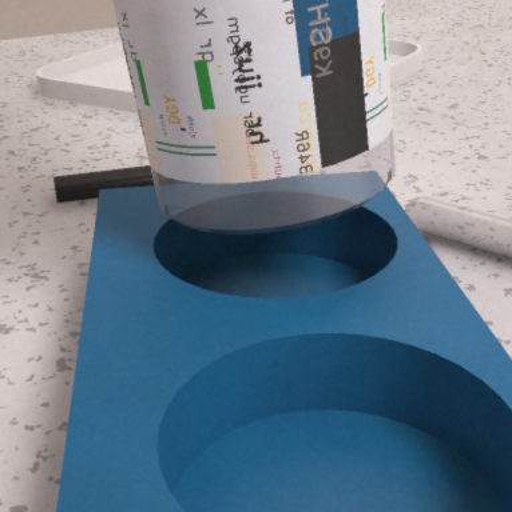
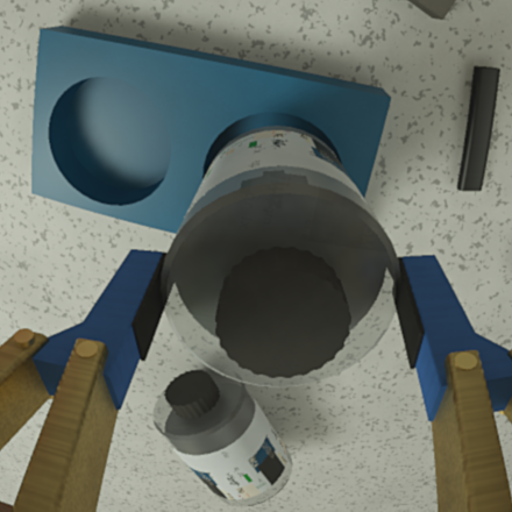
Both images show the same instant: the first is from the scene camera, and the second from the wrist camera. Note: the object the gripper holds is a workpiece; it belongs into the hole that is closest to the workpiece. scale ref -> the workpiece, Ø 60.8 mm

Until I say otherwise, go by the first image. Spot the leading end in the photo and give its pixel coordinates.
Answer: (275,186)
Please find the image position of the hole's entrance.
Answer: (274,237)
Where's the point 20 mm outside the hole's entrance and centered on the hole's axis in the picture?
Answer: (273,165)
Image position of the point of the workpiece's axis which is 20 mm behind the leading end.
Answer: (264,109)
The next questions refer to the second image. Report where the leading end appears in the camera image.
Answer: (276,195)
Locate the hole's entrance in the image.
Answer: (272,180)
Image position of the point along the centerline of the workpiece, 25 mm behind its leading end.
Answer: (277,215)
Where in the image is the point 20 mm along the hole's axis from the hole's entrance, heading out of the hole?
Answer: (270,199)
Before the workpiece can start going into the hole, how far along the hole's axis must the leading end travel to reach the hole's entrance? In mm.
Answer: 13.5 mm
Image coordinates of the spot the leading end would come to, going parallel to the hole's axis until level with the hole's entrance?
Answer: (277,183)
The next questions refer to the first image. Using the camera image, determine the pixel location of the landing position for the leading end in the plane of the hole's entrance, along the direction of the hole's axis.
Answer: (276,233)
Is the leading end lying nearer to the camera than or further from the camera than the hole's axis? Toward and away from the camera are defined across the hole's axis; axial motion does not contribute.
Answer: further
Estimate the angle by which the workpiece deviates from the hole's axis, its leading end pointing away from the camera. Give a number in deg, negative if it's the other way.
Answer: -1
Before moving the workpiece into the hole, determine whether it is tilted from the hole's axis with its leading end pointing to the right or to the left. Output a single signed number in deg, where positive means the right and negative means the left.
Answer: 7
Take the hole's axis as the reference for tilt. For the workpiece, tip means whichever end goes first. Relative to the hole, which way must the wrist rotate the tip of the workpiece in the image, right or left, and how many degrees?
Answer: Left, 7 degrees
